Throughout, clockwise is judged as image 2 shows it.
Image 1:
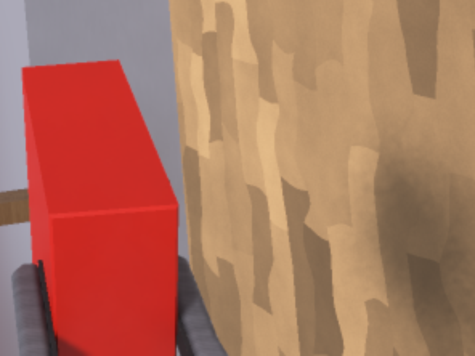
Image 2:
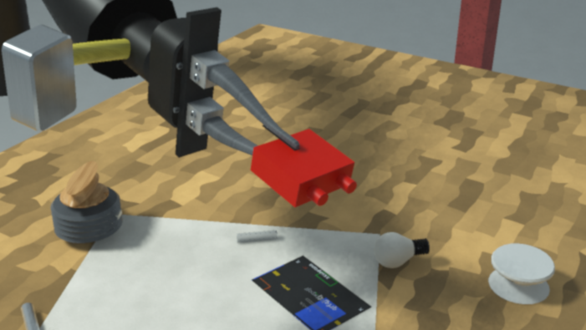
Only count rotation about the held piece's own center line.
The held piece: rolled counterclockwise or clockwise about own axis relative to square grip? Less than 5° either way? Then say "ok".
ok

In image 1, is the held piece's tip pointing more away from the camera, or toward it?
away
